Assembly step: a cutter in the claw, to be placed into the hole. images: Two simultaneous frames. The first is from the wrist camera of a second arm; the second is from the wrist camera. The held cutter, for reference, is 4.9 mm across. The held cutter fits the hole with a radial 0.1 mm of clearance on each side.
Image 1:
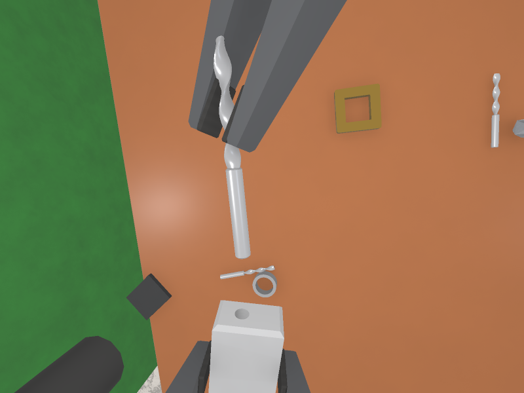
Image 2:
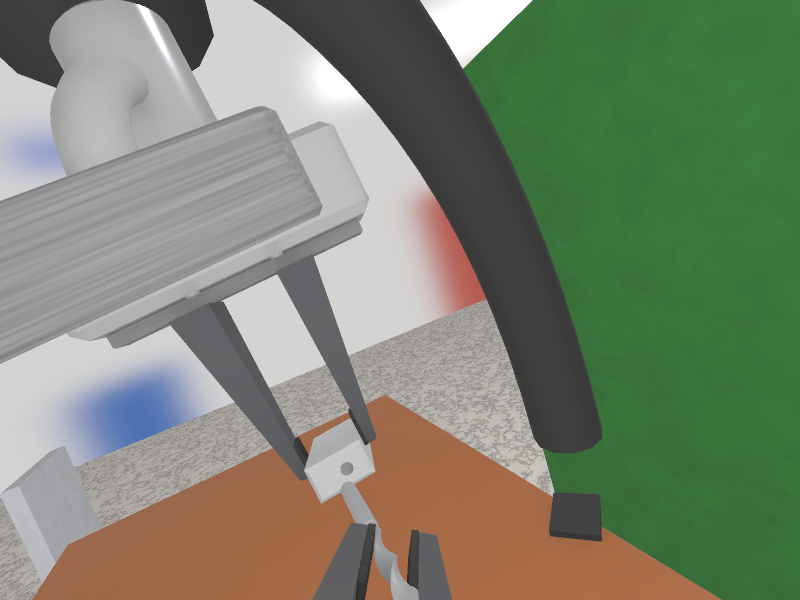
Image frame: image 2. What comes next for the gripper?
Swing the cutter's tail end 12° left, pivoting on its leading end. Shift the cutter 2.3 mm away from the camera. Then guide it straight in.
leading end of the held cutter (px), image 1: [243, 256]
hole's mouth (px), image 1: [242, 313]
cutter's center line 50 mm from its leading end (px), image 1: [225, 91]
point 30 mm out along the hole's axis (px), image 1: [249, 237]
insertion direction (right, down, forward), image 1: [-0.10, 0.95, 0.29]
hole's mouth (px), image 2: [346, 468]
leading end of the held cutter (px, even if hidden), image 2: [347, 488]
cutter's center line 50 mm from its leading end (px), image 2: [397, 580]
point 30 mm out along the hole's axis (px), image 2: [346, 503]
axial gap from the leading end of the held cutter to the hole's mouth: 24.2 mm
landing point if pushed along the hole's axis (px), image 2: [347, 462]
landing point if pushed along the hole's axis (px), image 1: [237, 317]

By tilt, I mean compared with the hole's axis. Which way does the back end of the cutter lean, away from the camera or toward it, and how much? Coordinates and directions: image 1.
Away from the camera, 5 degrees.
